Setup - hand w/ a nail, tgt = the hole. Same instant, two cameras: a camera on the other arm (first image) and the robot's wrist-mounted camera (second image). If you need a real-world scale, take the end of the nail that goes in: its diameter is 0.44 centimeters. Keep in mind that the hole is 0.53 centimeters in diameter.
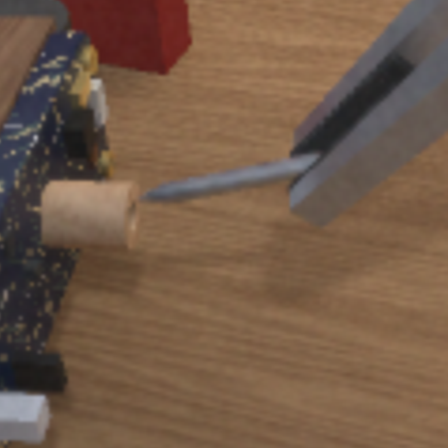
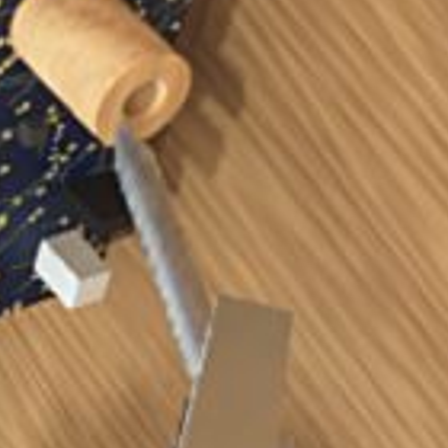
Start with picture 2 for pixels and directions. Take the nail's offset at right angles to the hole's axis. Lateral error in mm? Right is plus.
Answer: -3 mm
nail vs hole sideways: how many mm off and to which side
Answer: 3 mm, left
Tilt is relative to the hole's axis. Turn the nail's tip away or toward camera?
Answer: toward
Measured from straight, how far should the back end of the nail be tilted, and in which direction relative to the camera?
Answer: 11°, away from the camera
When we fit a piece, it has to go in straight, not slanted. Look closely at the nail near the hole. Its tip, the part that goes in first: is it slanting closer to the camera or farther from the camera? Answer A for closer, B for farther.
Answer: B
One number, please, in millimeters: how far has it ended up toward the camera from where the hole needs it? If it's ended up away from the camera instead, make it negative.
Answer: +3 mm
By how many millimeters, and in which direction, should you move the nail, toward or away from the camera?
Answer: 3 mm away from the camera
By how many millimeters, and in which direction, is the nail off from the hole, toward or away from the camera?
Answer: 3 mm toward the camera
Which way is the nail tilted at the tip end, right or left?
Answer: Right
